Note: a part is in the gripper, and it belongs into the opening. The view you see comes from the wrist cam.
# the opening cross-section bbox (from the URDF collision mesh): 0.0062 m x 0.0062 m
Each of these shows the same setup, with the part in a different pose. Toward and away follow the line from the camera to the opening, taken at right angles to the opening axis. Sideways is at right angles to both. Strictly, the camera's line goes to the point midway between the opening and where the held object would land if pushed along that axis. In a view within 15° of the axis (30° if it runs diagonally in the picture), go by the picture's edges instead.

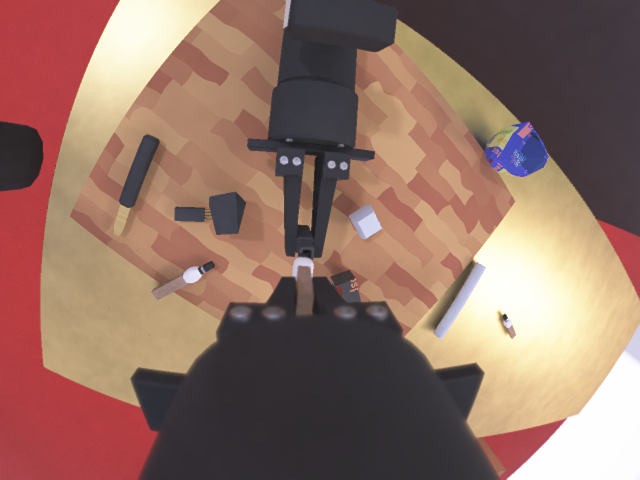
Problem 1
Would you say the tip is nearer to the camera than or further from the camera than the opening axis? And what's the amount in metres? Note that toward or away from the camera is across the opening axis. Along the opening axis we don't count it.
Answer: 0.0015 m nearer
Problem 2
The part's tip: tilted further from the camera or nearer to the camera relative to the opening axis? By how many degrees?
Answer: 7° further
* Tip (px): (302, 257)
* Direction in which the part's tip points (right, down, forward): [-0.04, -0.23, 0.97]
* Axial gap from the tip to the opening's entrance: 0.0072 m

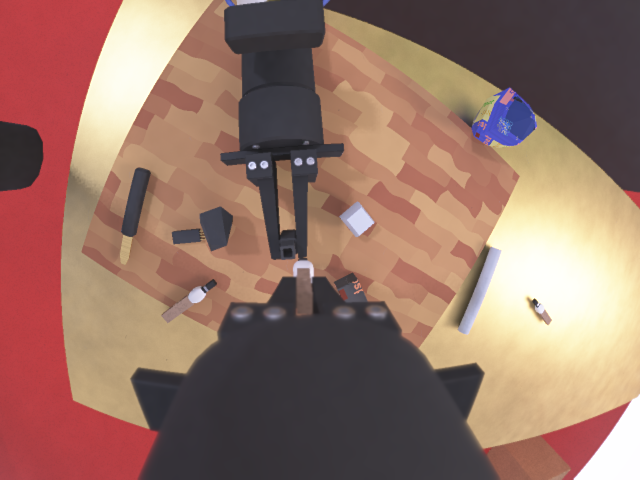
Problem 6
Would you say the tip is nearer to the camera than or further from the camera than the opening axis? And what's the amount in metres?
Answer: 0.0034 m further
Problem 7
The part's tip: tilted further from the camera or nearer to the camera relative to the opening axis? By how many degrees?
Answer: 3° further
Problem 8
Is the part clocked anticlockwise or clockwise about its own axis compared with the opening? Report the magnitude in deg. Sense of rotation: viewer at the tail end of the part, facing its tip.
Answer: 3° clockwise
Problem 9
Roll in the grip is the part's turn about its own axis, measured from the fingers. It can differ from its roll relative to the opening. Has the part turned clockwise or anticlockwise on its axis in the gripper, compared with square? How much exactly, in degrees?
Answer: 2° anticlockwise
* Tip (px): (303, 262)
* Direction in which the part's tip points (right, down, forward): [-0.04, -0.17, 0.98]
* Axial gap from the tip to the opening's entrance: 0.0084 m

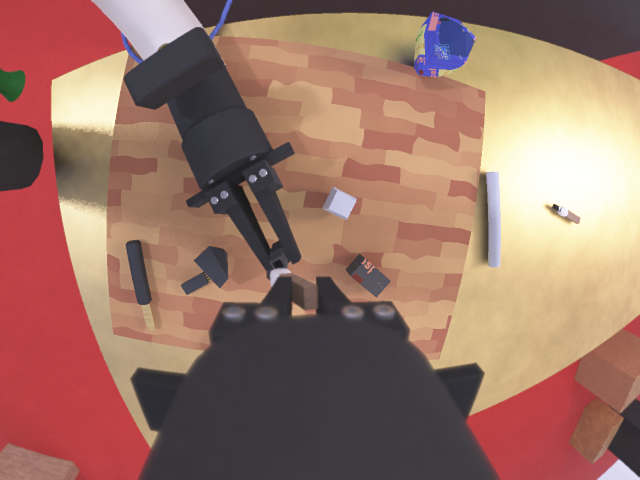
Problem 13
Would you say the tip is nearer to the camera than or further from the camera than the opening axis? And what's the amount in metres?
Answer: 0.0023 m further
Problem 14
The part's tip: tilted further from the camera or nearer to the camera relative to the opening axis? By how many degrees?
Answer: 15° further
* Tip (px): (271, 274)
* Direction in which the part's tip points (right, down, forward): [-0.37, -0.04, 0.93]
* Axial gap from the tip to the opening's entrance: 0.0133 m

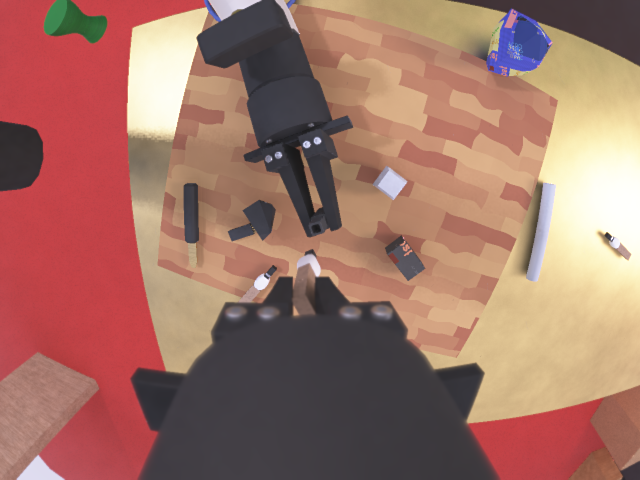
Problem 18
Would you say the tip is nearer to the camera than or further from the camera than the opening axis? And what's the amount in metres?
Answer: 0.0057 m further
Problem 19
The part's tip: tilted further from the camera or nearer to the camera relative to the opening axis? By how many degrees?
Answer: 7° further
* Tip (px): (310, 254)
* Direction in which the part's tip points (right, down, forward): [0.05, -0.27, 0.96]
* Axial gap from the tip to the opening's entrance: 0.0290 m

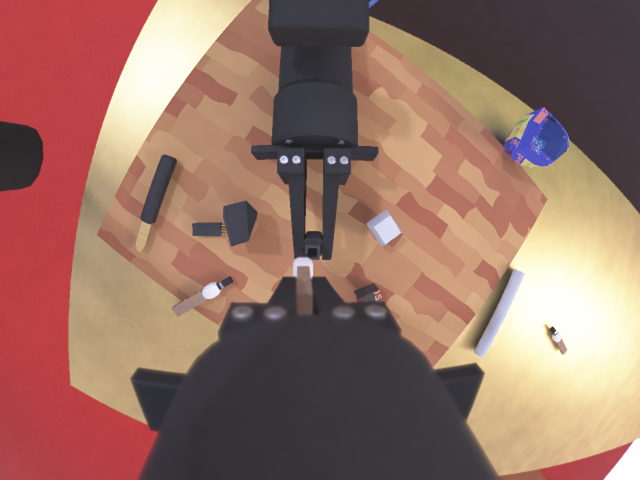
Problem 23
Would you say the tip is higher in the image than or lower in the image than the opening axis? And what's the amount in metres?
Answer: 0.0032 m lower
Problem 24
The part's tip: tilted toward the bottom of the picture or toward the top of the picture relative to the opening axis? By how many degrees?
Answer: 3° up
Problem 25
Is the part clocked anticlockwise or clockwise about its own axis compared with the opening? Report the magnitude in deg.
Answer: 0°
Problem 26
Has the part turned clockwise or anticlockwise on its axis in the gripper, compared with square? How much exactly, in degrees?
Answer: 0°
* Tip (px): (302, 257)
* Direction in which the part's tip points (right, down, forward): [-0.04, -0.23, 0.97]
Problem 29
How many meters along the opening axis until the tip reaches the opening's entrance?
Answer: Unclear when looking along the axis: about 0.0000 to 0.0150 m. A look from the side would help.

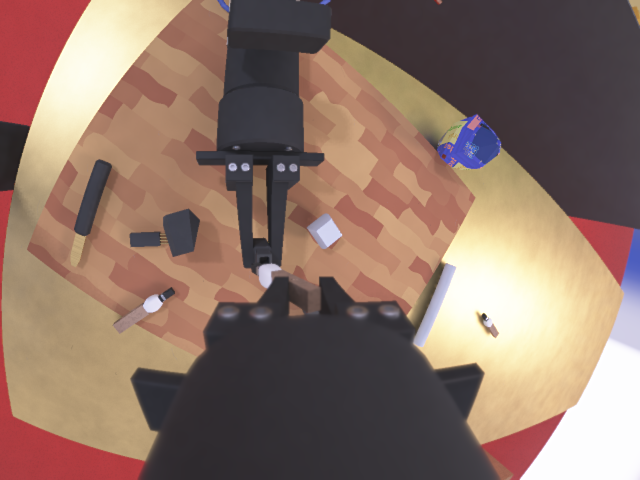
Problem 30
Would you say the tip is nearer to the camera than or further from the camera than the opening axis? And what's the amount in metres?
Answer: 0.0011 m further
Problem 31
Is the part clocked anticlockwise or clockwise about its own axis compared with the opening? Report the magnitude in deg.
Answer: 1° anticlockwise
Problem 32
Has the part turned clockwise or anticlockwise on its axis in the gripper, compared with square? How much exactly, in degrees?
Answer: 1° anticlockwise
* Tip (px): (255, 267)
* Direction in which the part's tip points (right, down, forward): [-0.53, -0.12, 0.84]
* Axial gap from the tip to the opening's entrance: 0.0025 m

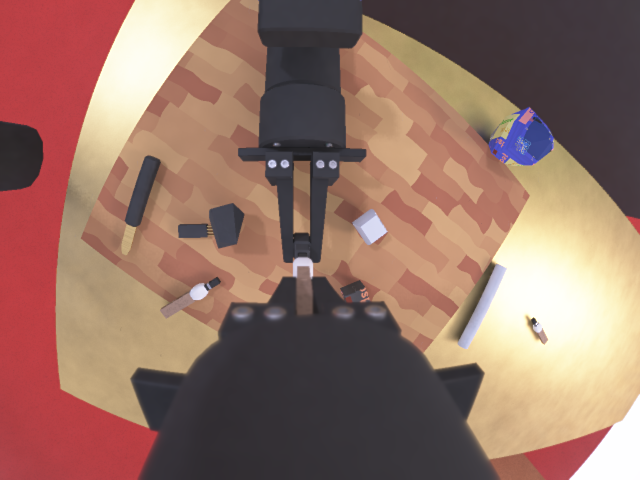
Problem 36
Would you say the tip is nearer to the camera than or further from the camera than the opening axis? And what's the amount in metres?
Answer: 0.0000 m
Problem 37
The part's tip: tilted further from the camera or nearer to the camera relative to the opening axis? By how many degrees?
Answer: 0°
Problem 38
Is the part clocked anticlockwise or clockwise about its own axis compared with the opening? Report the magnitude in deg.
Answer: 0°
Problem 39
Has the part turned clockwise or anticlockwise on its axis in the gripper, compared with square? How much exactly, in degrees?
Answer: 0°
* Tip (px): (302, 257)
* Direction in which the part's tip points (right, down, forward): [-0.04, -0.23, 0.97]
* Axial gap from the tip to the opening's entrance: 0.0012 m

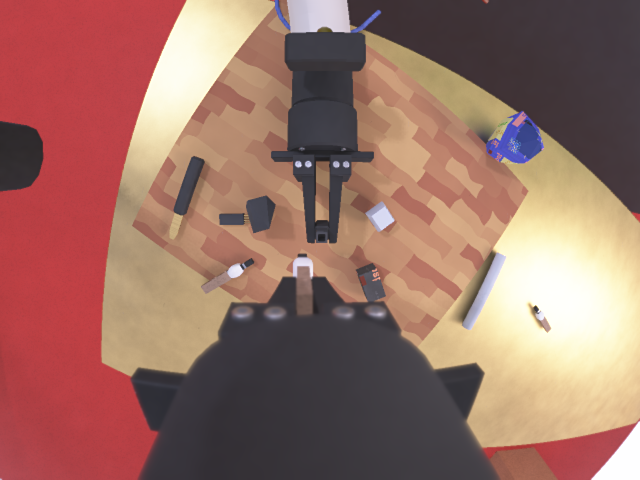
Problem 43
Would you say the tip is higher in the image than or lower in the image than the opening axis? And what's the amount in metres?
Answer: 0.0002 m higher
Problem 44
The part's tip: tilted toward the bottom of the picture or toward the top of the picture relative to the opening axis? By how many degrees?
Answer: 0°
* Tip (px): (302, 257)
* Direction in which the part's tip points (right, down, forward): [-0.04, -0.23, 0.97]
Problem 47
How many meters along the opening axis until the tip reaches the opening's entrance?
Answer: Unclear when looking along the axis: about 0.0480 to 0.0730 m. A look from the side would help.
